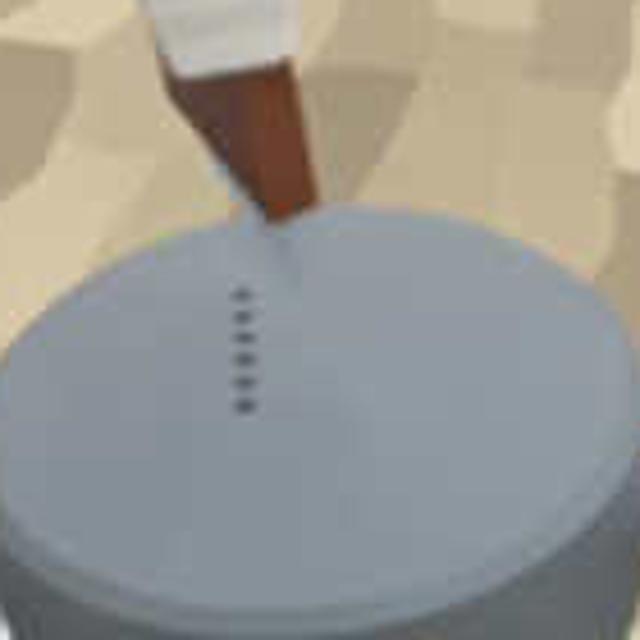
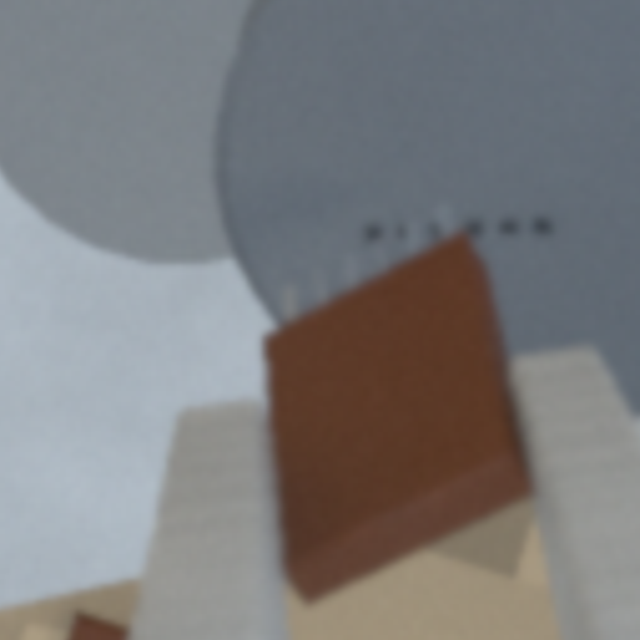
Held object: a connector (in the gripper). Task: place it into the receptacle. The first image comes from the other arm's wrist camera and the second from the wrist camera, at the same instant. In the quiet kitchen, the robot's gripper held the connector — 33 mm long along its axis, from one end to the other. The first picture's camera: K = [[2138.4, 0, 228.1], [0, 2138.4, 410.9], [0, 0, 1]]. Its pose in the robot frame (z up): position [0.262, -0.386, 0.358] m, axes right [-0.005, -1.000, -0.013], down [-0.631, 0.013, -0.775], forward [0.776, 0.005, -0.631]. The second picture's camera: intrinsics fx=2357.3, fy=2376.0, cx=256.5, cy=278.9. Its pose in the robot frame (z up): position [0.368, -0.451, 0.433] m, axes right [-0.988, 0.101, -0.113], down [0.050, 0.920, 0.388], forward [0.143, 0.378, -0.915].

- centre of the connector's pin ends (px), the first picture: (258, 227)
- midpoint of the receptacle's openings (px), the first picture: (244, 347)
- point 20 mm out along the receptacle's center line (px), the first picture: (207, 92)
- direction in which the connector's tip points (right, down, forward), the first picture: [0.17, 0.67, 0.72]
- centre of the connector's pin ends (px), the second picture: (366, 250)
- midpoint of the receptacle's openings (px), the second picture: (457, 230)
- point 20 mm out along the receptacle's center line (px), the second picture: (443, 370)
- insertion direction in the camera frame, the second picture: [0.12, -0.48, 0.87]
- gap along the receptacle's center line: 5.6 mm
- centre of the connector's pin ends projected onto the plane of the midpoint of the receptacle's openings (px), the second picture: (372, 214)
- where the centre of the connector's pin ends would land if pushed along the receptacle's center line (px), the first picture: (266, 293)
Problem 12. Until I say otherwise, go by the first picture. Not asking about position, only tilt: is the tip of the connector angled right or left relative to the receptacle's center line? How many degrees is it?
right, 4 degrees
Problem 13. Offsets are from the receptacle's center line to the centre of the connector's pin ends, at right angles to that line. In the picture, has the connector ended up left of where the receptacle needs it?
No
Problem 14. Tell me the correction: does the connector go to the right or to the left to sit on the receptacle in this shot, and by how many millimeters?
To the left, 2.1 millimeters
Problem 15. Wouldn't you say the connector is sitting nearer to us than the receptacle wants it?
No
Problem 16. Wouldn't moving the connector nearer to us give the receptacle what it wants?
Yes
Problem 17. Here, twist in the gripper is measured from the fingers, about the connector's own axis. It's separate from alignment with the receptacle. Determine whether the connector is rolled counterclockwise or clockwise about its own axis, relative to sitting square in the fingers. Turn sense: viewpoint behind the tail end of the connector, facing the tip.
counterclockwise
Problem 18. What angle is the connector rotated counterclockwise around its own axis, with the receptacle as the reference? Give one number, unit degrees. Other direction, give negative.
24
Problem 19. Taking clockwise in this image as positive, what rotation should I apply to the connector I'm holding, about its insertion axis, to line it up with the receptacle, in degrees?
+24°
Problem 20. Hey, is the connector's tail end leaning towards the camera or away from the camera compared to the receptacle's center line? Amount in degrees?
towards, 8 degrees
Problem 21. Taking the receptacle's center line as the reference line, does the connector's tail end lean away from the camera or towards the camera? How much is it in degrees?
towards, 8 degrees
